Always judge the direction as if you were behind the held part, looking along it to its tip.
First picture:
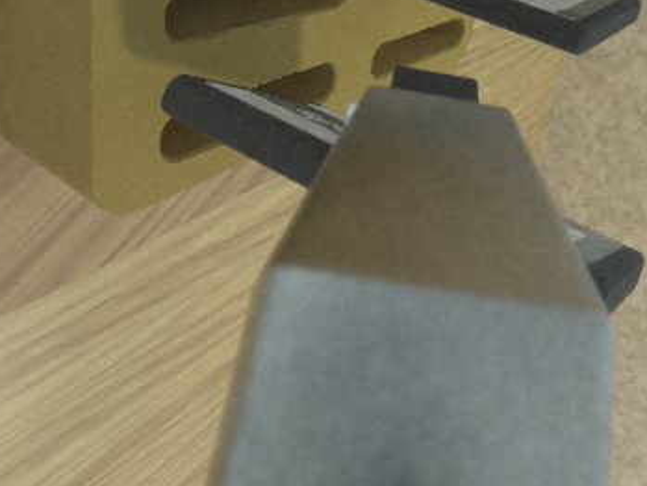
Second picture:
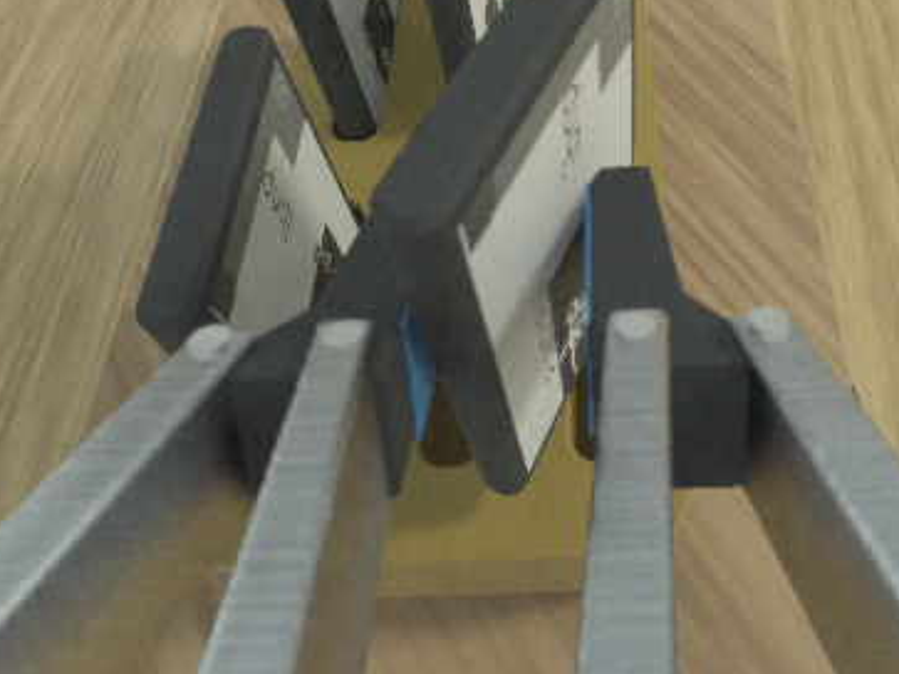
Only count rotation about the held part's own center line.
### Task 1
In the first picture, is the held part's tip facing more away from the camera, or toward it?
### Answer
away
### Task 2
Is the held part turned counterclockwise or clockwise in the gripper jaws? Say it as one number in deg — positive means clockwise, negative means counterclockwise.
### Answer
26
